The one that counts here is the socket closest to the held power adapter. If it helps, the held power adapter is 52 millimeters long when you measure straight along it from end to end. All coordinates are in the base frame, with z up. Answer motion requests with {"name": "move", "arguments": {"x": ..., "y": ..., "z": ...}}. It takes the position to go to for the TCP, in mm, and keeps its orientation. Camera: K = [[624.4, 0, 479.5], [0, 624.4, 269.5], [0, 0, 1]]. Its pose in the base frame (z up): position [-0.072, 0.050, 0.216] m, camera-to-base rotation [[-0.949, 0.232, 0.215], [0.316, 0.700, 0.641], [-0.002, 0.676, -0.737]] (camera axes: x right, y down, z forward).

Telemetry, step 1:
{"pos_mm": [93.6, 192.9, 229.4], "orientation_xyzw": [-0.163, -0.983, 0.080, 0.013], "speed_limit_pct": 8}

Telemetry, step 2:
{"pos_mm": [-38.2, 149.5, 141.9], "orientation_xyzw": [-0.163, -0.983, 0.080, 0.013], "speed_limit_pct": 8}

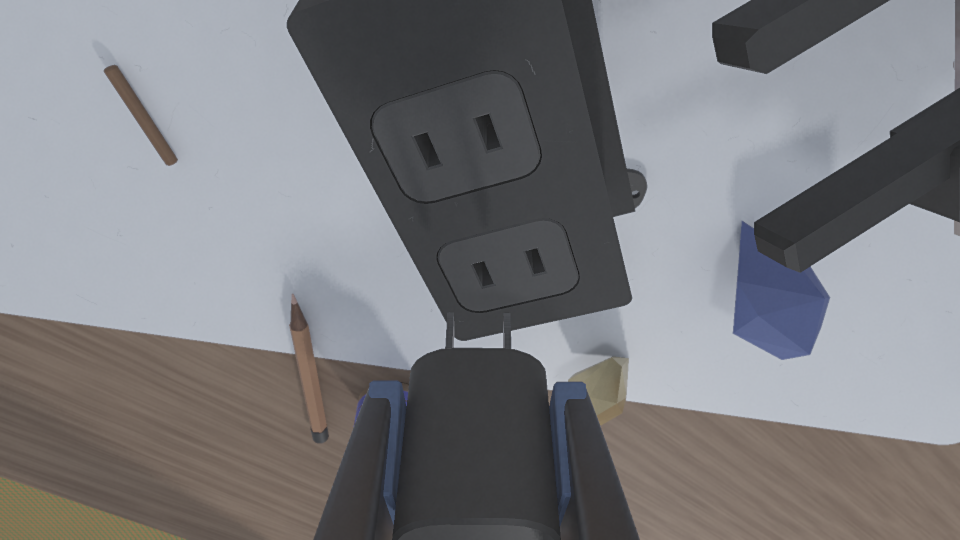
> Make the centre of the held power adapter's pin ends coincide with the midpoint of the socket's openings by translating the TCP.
{"name": "move", "arguments": {"x": -47.1, "y": 145.1, "z": 131.9}}
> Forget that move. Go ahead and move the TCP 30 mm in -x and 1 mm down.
{"name": "move", "arguments": {"x": -68.2, "y": 149.5, "z": 140.9}}
